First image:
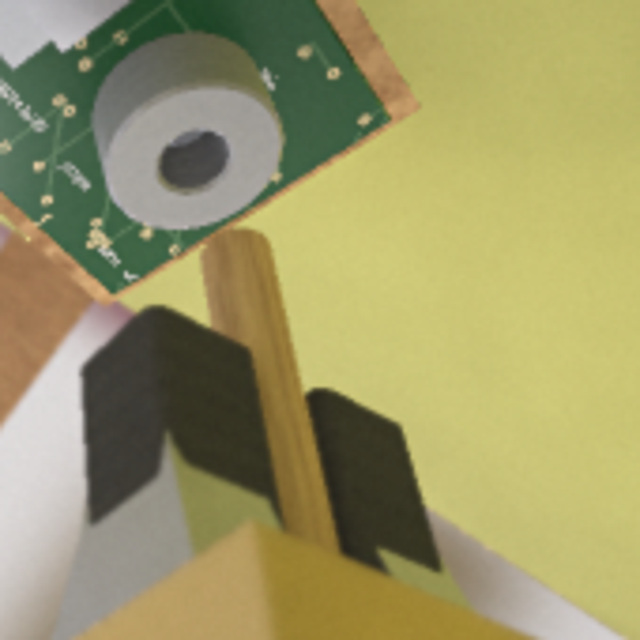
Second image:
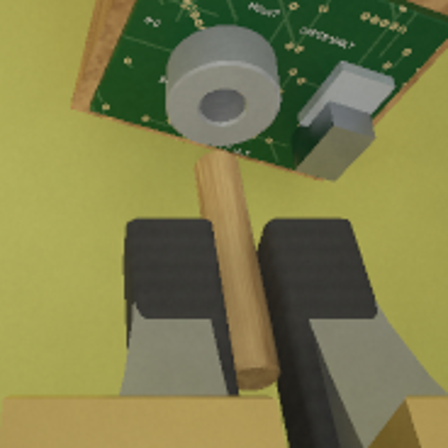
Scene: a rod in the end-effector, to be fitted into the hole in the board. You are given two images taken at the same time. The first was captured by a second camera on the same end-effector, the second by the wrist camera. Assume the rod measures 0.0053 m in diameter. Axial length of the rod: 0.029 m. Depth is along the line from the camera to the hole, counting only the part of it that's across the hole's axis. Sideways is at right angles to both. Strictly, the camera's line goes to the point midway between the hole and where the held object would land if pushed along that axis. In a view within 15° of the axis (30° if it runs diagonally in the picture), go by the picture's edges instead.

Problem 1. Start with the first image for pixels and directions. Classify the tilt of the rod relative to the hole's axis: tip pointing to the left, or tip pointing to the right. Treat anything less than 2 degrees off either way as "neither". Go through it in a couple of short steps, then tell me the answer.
Tip at x=234, y=250
20 mm back along its center line: x=276, y=465
If it were straight, that would be at x=308, y=461
The difference has a component of 32.3 px to the left
At about 16.25 px/mm, that's 32.3 / 16.25 = 2.0 mm
Its rear end leans asin(2.0 / 20) = 6° that way, so its tip points to the right
=> right

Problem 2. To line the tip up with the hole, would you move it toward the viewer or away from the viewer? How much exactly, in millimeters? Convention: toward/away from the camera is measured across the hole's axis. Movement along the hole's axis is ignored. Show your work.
The first image: tip at x=234, y=250, hole at x=195, y=162
The second image: tip at x=215, y=164, hole at x=222, y=108
Let g be the gap along the axis, d the offset away from the first image's camera, and s the offset to the right in the first image
s ≈ 0.7 mm
In the first image it looks 7.1 mm out along the axis: 0.64 g + 0.77 d = 7.1
In the second image it looks 6.6 mm out along the axis: 0.68 g - 0.52 d + 0.51 s = 6.6
Solving: g = 9.9 mm, d = 1.0 mm
=> toward, 1.0 mm
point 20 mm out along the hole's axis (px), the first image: x=256, y=342
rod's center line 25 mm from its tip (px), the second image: x=246, y=343
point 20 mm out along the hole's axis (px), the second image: x=229, y=232
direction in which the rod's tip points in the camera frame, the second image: [0.00, -0.78, 0.63]
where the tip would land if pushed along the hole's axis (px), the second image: x=213, y=107
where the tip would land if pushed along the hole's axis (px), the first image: x=206, y=168
